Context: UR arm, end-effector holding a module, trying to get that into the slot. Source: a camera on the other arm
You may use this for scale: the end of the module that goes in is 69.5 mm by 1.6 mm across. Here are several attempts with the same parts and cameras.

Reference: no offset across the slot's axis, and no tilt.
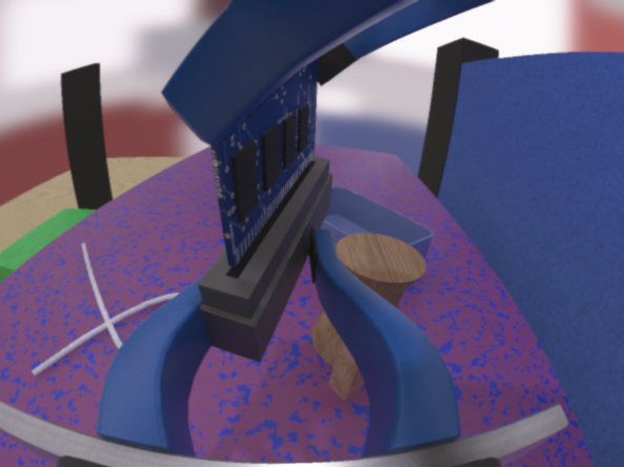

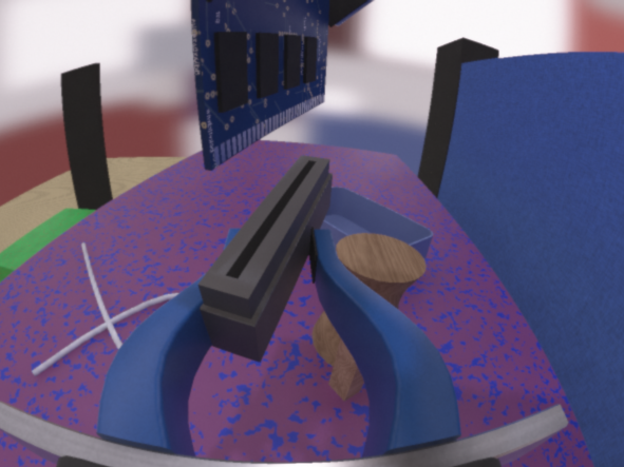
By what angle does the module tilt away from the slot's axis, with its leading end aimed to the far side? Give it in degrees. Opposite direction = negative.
0
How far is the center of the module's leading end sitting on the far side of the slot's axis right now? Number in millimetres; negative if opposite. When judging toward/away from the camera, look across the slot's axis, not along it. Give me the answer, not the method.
0
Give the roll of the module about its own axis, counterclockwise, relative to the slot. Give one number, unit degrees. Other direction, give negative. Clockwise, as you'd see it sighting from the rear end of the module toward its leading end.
-4
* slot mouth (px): (283, 201)
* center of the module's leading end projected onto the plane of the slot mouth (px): (285, 201)
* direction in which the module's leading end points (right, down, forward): [-0.02, 0.76, 0.65]
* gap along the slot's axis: 25 mm
